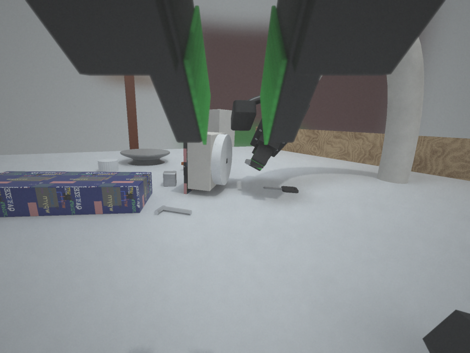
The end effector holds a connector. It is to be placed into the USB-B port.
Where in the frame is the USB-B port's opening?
[226, 160]

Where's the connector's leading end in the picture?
[246, 161]

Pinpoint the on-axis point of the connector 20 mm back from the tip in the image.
[256, 163]

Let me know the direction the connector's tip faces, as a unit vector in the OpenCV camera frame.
[-0.82, -0.17, 0.54]

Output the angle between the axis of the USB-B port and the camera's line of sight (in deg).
77°

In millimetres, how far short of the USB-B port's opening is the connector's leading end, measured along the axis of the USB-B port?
32.1 mm

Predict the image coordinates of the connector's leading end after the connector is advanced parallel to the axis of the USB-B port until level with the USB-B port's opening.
[227, 159]
